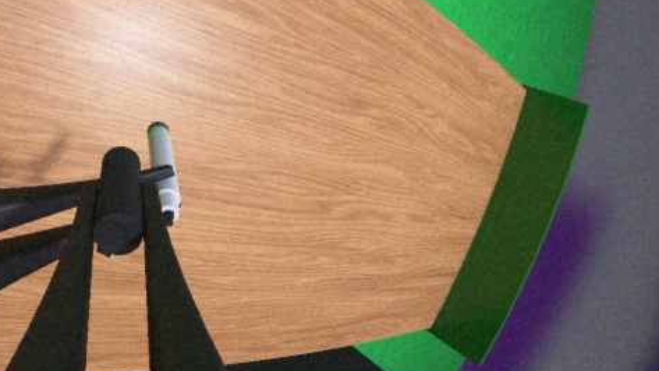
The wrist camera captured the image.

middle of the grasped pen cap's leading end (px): (121, 163)
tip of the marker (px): (169, 223)
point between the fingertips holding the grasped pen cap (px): (119, 188)
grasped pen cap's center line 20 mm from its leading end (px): (120, 188)
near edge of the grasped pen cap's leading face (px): (119, 146)
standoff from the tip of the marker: 0.13 cm
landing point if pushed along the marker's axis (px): (121, 162)
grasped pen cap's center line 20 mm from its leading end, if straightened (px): (120, 191)

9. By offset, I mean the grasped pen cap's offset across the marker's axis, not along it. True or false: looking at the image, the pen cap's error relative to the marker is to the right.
False

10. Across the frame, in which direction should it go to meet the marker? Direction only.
right

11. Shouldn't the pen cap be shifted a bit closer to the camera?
No

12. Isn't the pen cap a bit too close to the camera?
Yes

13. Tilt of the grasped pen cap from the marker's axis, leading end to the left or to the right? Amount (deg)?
0 degrees

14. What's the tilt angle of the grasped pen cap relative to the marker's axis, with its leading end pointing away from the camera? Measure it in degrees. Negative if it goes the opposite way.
4

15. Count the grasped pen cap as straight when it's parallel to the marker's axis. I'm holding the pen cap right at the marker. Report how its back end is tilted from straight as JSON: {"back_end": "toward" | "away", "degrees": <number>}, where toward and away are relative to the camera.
{"back_end": "toward", "degrees": 4}
